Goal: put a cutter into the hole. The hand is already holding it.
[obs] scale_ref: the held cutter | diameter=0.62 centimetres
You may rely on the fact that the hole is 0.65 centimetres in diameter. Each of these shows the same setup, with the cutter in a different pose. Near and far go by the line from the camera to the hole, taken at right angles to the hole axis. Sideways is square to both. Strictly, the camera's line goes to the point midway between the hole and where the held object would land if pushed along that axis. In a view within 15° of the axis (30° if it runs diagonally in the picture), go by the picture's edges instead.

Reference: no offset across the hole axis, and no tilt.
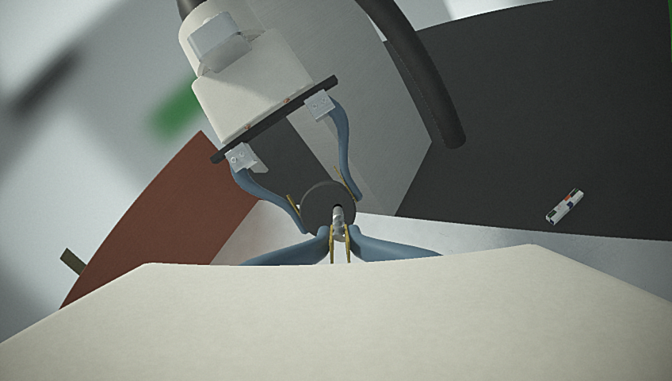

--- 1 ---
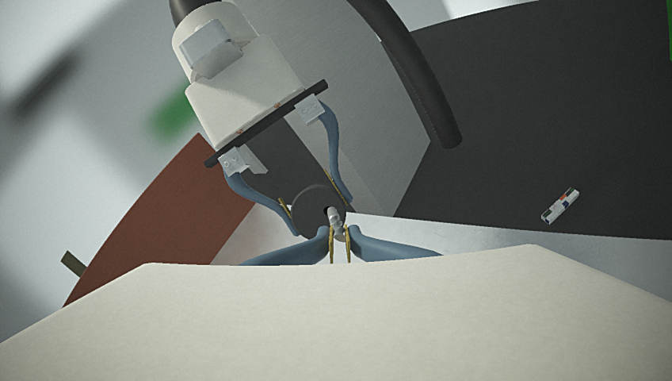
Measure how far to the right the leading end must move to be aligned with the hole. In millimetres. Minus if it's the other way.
-2.9

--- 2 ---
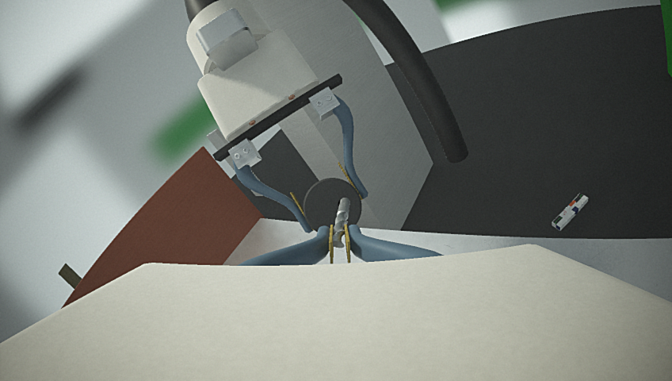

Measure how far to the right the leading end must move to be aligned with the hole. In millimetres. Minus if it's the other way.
-1.2

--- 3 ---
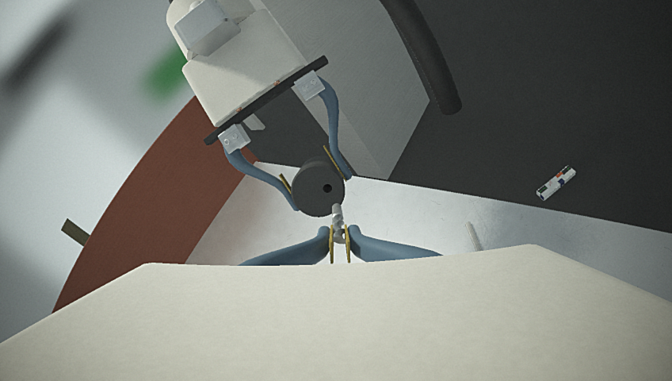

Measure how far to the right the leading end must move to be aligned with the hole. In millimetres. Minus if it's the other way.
-6.3

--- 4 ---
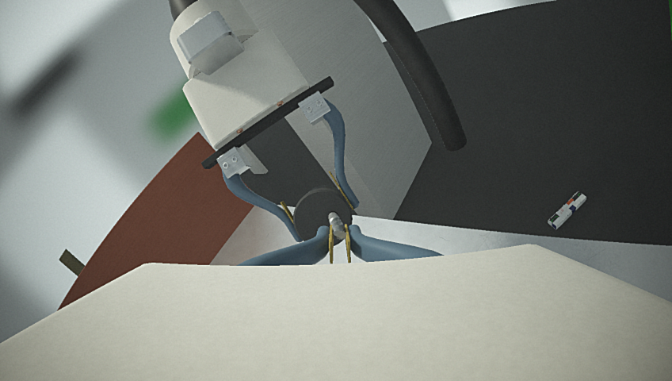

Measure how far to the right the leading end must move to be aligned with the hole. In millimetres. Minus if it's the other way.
+0.1

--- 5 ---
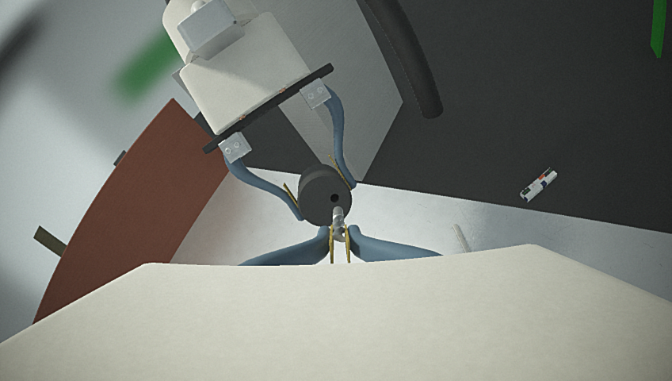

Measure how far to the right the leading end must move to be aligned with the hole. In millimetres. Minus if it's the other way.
+1.3

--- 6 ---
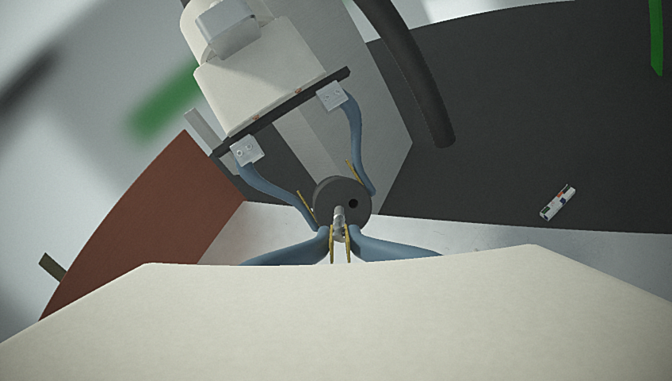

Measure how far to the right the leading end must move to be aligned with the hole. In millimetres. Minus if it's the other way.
+9.6

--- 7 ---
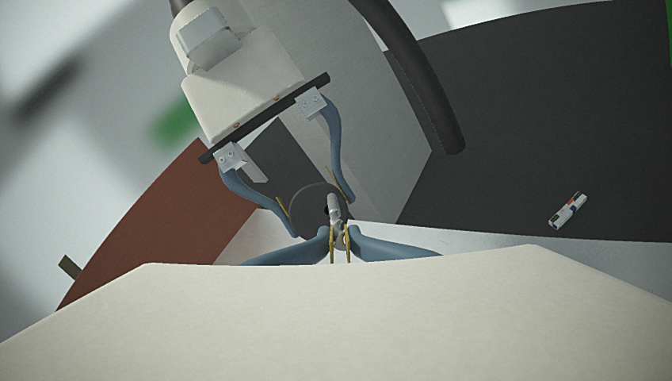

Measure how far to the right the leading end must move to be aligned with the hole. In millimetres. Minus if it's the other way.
-1.8
